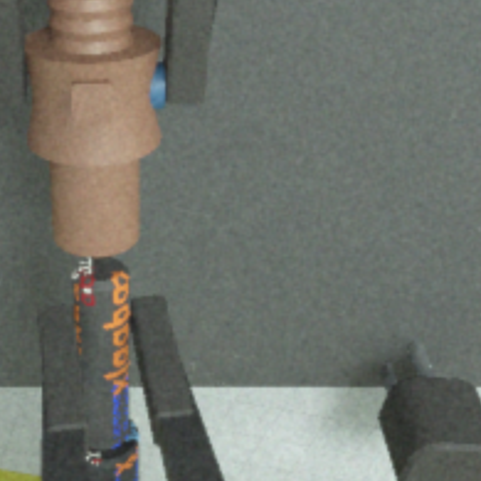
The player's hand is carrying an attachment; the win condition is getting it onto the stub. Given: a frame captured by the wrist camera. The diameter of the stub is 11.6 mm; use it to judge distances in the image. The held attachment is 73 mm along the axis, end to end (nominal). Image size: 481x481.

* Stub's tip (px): (101, 267)
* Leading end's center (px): (96, 234)
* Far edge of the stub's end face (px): (100, 255)
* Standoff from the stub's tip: 5.0 mm
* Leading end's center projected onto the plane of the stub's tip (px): (96, 255)
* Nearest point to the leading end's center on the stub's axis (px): (100, 246)
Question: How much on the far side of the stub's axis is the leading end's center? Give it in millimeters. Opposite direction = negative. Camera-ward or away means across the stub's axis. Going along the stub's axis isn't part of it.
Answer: 4.5
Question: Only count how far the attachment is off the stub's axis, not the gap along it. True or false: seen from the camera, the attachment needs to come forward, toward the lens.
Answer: True
